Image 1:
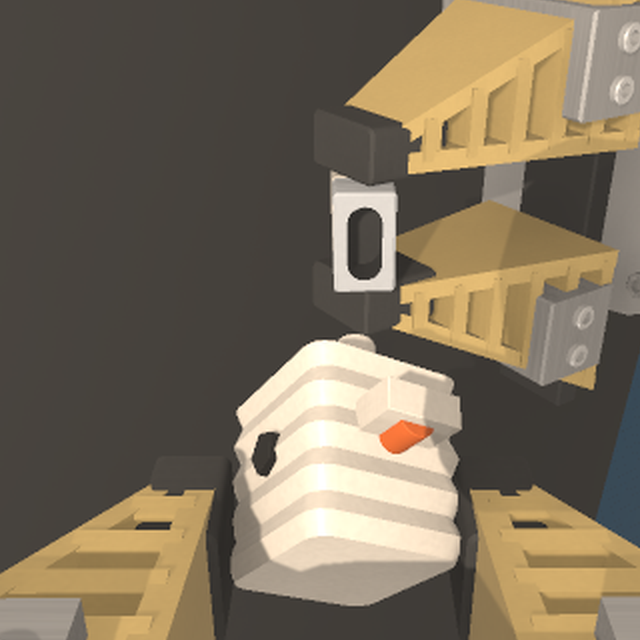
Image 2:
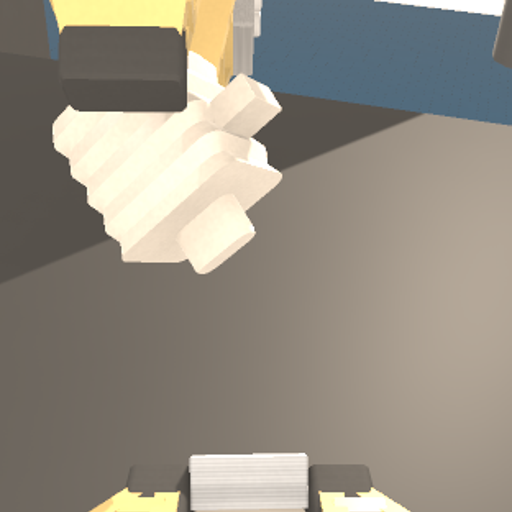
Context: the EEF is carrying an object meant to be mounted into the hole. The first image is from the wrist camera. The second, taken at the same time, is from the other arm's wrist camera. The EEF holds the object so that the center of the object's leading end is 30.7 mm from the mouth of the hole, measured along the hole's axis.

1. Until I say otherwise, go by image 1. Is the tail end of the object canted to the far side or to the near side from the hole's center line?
far side
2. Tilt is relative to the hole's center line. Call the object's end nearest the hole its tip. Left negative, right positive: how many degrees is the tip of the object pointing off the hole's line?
4°
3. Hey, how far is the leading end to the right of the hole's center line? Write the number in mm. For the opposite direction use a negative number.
-4.5
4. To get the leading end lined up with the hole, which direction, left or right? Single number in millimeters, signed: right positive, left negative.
4.5
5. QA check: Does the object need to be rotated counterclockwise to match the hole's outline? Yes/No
Yes
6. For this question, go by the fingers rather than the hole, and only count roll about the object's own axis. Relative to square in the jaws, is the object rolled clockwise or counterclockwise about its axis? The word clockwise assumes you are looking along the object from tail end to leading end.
clockwise
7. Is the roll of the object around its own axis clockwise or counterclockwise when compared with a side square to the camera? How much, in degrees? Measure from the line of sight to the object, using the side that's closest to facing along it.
clockwise, 31°
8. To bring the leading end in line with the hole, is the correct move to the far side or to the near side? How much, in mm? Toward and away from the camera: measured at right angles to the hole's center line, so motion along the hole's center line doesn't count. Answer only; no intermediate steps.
near side, 2.2 mm
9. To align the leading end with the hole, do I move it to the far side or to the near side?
near side
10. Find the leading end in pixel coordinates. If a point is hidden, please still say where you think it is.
(342, 354)
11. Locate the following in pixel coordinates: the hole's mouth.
(364, 244)
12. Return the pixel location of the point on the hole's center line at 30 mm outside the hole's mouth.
(375, 334)
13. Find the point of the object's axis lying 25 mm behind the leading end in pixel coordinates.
(342, 540)
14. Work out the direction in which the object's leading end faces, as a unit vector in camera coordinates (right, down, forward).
[-0.01, -0.88, 0.47]
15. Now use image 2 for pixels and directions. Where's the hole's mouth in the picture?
(247, 455)
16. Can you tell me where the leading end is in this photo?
(226, 253)
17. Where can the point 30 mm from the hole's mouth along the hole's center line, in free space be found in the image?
(244, 249)
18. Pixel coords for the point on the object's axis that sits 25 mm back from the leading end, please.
(142, 116)
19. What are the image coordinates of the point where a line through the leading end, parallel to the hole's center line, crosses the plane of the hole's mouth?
(230, 456)
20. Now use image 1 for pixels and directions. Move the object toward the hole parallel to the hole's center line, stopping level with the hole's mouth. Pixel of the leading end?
(337, 260)
